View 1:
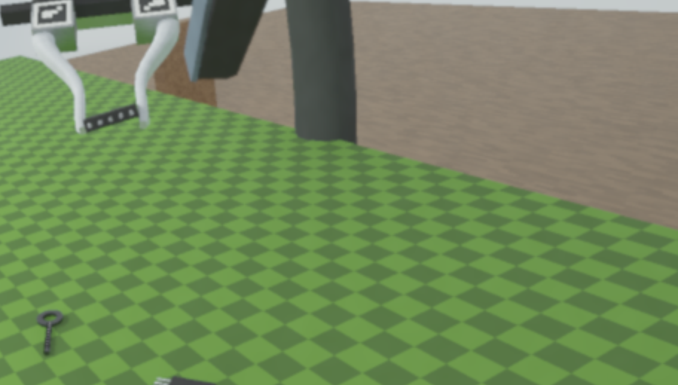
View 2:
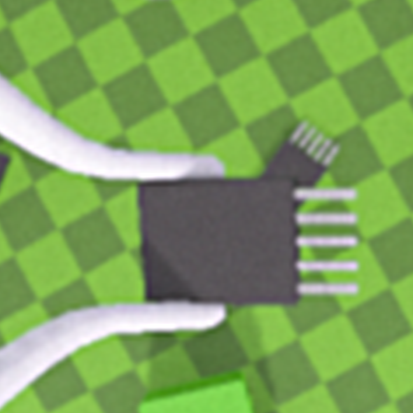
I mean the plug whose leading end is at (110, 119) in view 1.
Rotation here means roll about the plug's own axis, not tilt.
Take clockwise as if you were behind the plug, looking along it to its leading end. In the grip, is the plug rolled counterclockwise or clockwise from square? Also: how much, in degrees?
clockwise, 12°
